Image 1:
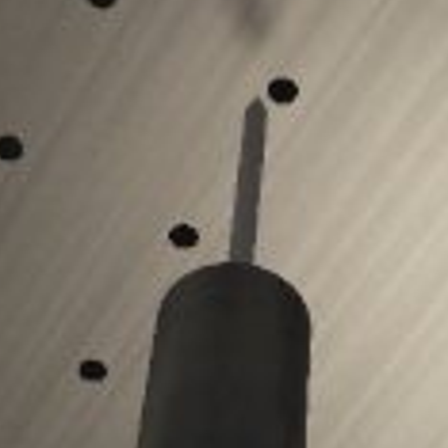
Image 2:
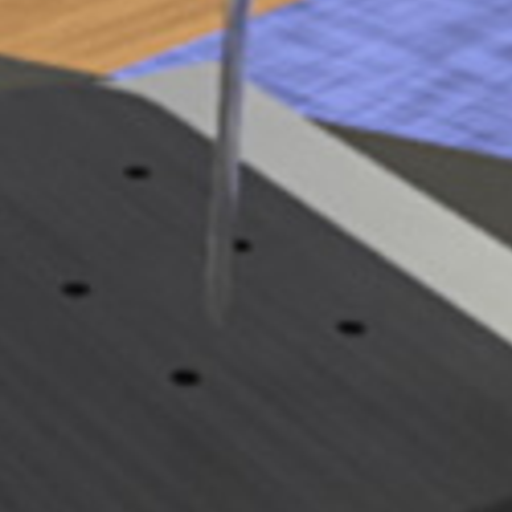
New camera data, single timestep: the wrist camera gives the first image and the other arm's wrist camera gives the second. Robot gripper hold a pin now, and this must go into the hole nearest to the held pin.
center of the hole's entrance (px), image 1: [282, 91]
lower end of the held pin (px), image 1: [257, 97]
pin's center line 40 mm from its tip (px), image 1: [227, 387]
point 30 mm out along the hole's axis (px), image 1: [266, 289]
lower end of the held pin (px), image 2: [215, 329]
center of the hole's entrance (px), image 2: [185, 377]
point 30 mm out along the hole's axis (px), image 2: [204, 38]
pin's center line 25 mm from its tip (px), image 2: [233, 45]
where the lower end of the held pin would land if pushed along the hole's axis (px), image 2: [212, 372]
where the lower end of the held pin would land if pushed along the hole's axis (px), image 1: [260, 73]
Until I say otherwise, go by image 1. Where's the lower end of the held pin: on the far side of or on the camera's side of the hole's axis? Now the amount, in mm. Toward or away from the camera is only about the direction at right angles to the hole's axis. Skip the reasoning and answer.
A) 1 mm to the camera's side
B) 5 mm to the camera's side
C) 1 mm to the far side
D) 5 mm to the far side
A
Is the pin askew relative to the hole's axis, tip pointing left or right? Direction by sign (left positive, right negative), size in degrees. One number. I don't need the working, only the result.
0
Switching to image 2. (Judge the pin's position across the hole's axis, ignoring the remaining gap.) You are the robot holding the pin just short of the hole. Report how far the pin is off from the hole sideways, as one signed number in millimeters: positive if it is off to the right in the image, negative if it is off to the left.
+2 mm
